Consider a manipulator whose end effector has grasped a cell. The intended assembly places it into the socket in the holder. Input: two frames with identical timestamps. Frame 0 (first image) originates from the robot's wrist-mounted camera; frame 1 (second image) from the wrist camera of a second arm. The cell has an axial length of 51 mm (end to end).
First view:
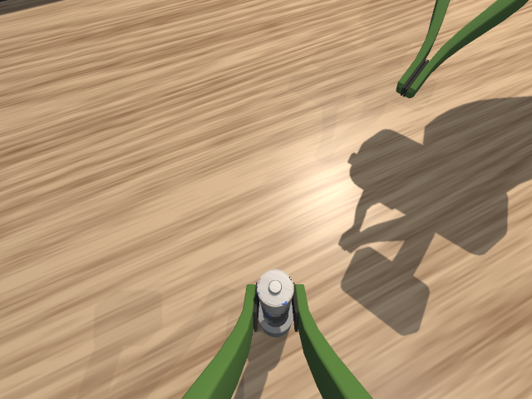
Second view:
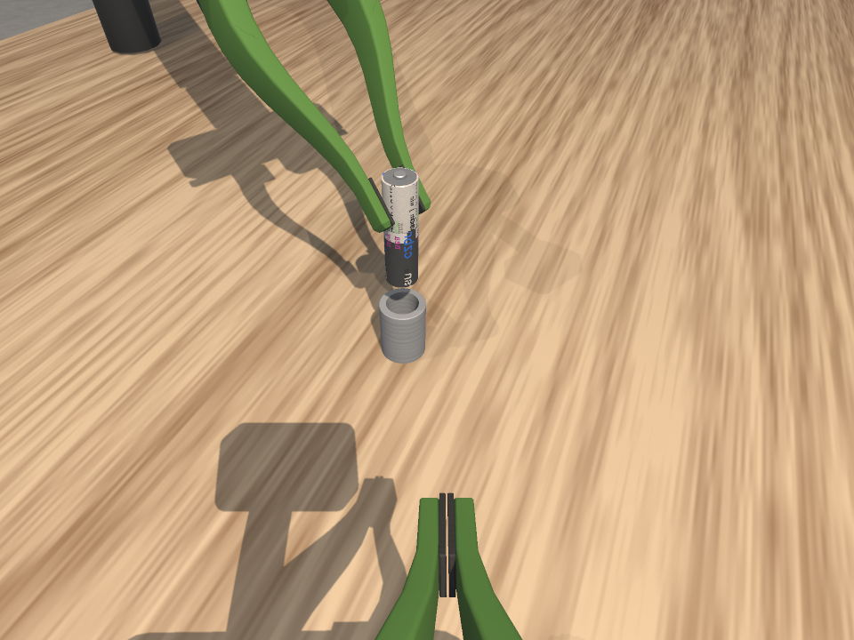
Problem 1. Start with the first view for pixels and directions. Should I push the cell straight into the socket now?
Yes. It's lined up and straight, so slide it straight in.
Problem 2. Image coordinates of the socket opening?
(275, 313)
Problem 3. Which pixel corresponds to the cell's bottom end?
(275, 308)
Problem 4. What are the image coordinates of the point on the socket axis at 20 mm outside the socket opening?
(275, 307)
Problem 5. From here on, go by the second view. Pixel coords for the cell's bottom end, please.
(401, 277)
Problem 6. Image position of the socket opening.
(402, 303)
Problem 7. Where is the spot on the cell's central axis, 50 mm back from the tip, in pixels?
(399, 176)
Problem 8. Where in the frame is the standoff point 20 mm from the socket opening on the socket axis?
(401, 269)
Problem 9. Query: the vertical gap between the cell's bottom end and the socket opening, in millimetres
15.1 mm
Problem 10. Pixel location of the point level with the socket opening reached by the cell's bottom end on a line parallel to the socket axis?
(402, 303)
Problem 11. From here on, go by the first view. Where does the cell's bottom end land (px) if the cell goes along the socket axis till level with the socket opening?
(275, 313)
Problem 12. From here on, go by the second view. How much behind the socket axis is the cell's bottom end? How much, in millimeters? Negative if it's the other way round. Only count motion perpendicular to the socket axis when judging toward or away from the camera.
0.0
